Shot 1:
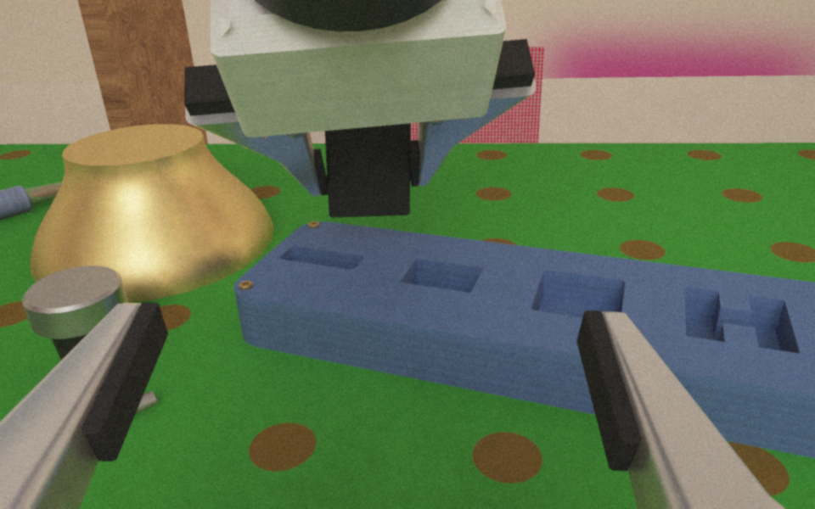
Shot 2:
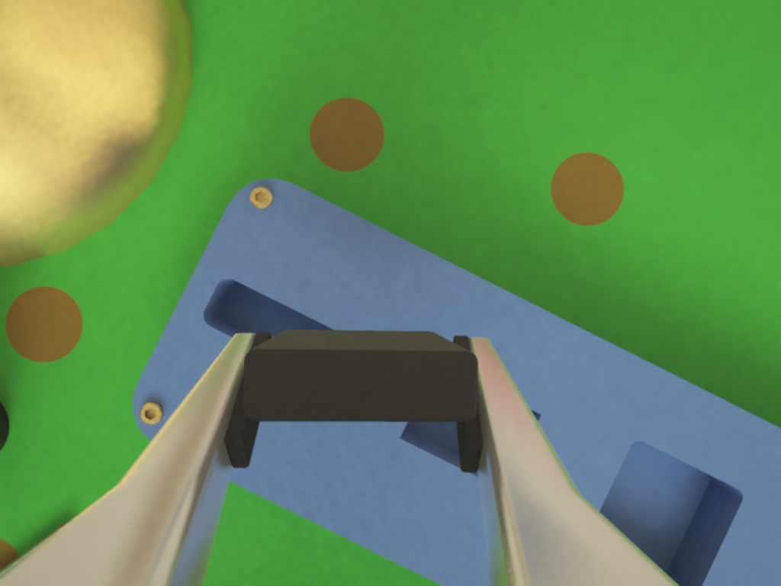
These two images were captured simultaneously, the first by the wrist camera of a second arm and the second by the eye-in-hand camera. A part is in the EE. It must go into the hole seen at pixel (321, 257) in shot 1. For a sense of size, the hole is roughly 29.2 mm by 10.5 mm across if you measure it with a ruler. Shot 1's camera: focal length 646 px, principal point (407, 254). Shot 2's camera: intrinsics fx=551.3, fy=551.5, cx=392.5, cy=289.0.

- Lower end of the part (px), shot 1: (369, 211)
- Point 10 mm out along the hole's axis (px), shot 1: (318, 231)
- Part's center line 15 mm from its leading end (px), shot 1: (368, 170)
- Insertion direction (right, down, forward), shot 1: [0.03, 0.89, 0.46]
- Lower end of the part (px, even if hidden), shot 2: (360, 354)
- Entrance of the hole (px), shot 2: (275, 329)
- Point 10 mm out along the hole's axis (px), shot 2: (265, 332)
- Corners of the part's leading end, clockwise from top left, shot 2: (283, 331), (435, 333), (434, 376), (283, 374)
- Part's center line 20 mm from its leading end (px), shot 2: (361, 371)
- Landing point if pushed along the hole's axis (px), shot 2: (362, 345)
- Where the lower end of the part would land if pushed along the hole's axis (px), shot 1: (372, 257)
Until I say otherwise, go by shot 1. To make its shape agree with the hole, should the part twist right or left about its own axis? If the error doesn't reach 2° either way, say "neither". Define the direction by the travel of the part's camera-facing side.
Left
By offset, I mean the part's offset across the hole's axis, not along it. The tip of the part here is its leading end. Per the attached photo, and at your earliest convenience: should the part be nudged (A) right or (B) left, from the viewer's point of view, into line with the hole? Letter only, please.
B
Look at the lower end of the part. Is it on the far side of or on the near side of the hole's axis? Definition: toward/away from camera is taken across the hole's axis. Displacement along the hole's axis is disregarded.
Near side
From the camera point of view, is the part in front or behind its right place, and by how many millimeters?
In front, 3.4 mm
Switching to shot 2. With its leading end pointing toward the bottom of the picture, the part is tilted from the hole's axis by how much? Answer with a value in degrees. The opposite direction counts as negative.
-1.0
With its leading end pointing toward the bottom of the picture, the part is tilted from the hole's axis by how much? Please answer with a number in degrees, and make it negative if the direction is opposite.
-1.0
